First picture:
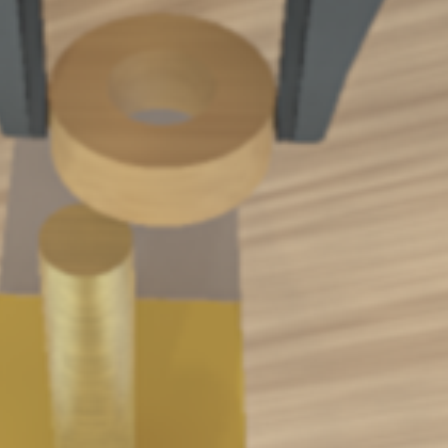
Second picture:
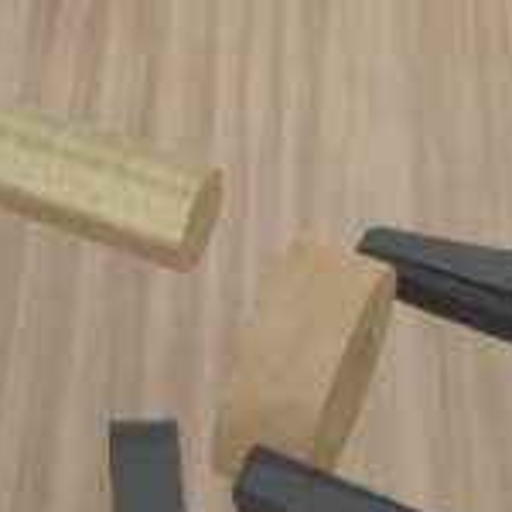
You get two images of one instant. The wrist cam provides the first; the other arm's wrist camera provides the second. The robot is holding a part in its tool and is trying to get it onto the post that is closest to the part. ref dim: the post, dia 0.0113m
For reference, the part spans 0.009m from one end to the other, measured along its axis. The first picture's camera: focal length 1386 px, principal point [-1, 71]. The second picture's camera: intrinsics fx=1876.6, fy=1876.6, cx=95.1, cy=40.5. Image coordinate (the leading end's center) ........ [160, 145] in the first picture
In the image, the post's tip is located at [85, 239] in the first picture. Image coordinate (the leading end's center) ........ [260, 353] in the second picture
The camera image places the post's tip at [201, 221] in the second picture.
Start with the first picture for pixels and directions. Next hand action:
Move the part 8.9 mm left and 5.4 mm to the near side. Then slide it straight on.
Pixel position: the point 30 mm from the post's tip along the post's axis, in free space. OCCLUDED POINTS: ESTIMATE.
[77, 56]
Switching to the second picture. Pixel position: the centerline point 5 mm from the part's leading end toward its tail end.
[308, 372]
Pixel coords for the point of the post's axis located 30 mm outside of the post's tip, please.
[486, 321]
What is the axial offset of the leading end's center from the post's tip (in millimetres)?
10.4 mm
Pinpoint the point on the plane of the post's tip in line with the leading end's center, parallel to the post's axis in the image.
[164, 318]
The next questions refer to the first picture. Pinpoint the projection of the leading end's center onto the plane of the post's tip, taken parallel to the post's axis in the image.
[159, 203]
